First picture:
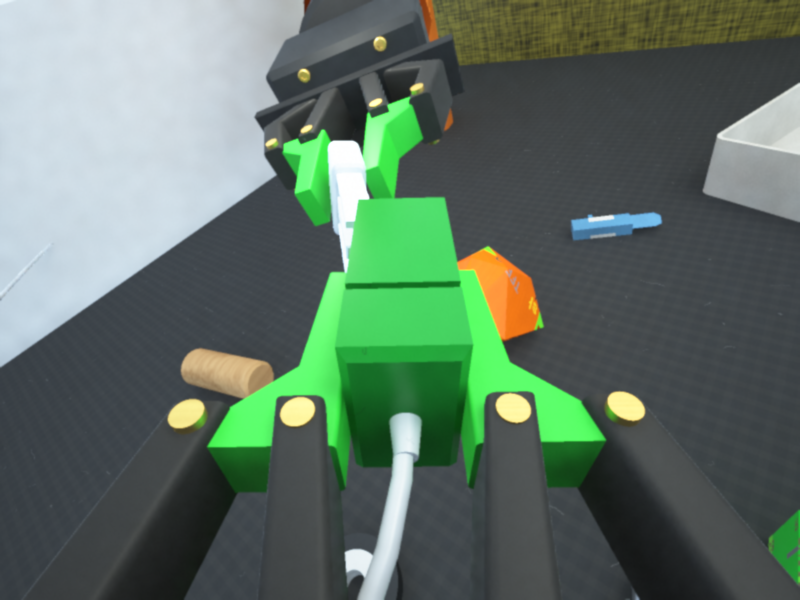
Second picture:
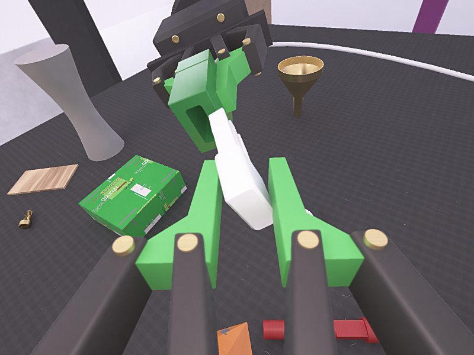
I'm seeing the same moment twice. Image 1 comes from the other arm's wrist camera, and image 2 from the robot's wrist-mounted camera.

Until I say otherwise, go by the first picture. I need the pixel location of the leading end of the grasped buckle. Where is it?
(360,252)
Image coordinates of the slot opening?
(402,257)
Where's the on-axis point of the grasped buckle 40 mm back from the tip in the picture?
(346,187)
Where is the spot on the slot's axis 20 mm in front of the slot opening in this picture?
(401,217)
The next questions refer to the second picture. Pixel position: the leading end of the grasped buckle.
(225,126)
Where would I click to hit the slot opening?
(203,125)
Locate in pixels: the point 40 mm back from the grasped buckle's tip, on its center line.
(247,189)
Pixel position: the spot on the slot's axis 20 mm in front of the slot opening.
(201,153)
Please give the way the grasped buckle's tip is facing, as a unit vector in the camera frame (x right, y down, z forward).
[-0.22, -0.69, 0.69]
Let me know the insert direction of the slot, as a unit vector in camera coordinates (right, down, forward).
[-0.05, -0.75, 0.66]
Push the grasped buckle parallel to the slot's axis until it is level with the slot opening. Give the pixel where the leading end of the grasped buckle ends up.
(225,120)
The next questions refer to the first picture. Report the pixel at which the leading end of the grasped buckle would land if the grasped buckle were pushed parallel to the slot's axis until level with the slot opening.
(358,263)
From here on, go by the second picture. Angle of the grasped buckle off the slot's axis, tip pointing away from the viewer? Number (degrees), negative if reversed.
4
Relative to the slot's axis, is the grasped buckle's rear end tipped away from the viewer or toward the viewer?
Toward
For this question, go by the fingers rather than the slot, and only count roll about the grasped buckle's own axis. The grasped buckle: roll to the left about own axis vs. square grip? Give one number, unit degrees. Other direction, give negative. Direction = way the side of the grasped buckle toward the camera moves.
24
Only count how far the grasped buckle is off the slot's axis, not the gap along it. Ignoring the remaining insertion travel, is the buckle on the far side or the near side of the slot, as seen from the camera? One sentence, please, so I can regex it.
It is on the near side.
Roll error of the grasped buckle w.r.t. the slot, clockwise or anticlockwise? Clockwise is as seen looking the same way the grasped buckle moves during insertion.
Anticlockwise
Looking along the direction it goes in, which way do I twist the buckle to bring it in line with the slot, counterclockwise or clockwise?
Twist it 5° clockwise.
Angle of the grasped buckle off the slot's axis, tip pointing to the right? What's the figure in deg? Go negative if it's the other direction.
-10
